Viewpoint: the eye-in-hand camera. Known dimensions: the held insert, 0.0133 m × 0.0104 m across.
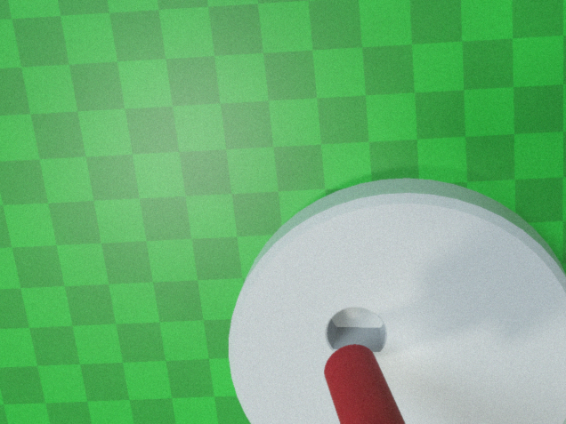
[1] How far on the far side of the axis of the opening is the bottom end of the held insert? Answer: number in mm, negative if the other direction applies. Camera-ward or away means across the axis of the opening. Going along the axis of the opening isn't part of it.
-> 4.4

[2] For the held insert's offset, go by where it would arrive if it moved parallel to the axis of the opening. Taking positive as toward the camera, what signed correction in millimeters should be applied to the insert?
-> +4.4 mm

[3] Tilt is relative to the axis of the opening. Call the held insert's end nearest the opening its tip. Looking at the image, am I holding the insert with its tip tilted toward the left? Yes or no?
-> Yes

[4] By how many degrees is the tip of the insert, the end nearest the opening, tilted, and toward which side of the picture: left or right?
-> 17° to the left
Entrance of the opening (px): (356, 334)
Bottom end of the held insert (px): (350, 367)
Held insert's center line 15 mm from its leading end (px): (366, 408)
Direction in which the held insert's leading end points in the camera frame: [-0.27, -0.28, 0.92]
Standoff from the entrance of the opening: 7.7 mm
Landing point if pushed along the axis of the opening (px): (352, 349)
